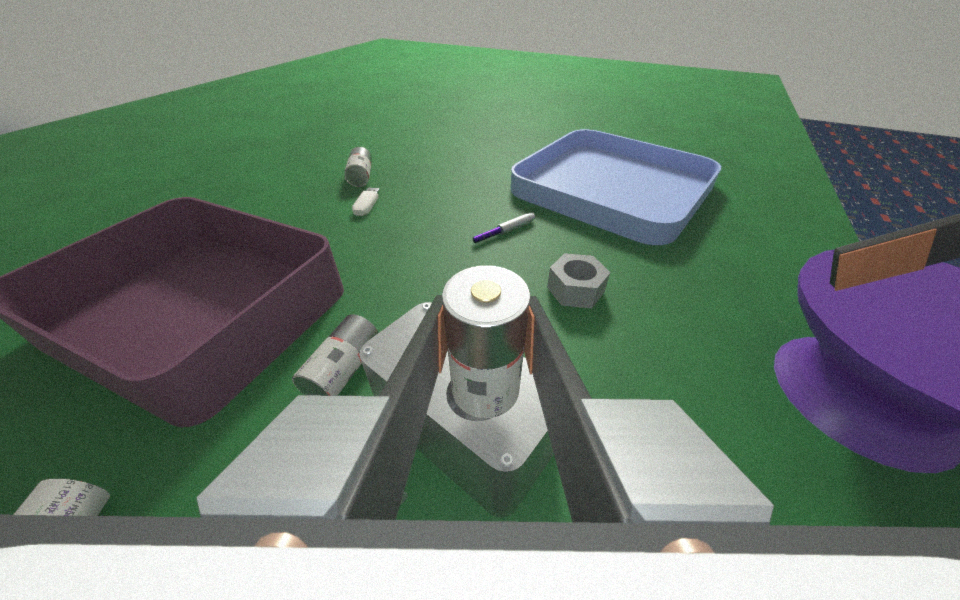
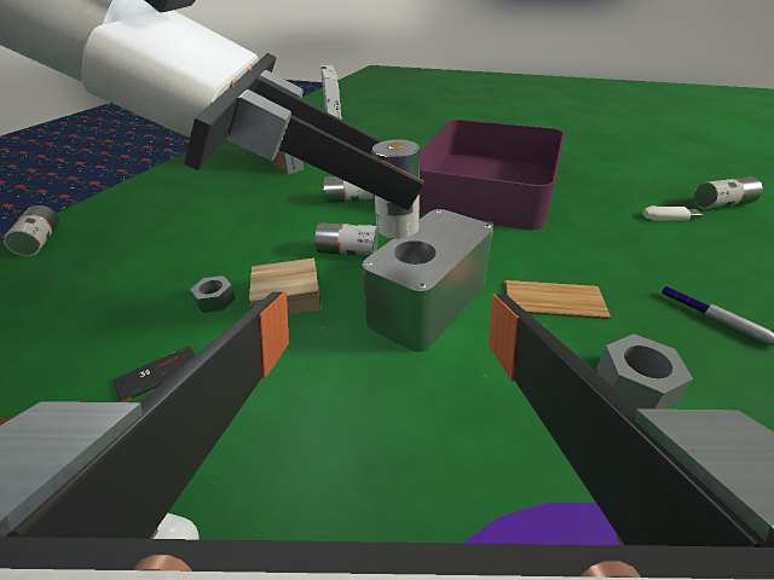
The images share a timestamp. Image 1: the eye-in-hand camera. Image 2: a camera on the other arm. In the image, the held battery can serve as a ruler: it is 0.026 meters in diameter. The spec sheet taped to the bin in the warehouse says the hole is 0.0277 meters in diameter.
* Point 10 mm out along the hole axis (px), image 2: (415, 239)
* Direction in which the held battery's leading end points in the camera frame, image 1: [0.00, 0.73, 0.68]
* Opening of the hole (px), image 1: (477, 392)
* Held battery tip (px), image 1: (485, 387)
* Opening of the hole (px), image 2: (414, 252)
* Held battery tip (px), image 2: (397, 227)
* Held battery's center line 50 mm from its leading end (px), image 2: (395, 147)
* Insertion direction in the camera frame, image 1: [0.00, 0.74, 0.67]
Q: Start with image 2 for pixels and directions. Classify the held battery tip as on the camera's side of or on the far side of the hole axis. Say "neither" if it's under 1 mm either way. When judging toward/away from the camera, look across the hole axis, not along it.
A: Camera's side
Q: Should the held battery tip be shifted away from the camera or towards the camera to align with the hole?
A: Away
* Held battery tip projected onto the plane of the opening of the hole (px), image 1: (485, 415)
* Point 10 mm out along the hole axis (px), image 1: (477, 379)
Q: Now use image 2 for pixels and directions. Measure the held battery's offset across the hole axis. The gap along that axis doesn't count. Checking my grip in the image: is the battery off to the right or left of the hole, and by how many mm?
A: Left, 11.0 mm
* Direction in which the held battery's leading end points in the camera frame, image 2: [0.04, 0.78, 0.62]
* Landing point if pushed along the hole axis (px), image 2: (397, 255)
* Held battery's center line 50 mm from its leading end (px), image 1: (486, 292)
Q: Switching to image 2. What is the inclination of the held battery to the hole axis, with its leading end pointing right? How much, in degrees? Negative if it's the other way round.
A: 1
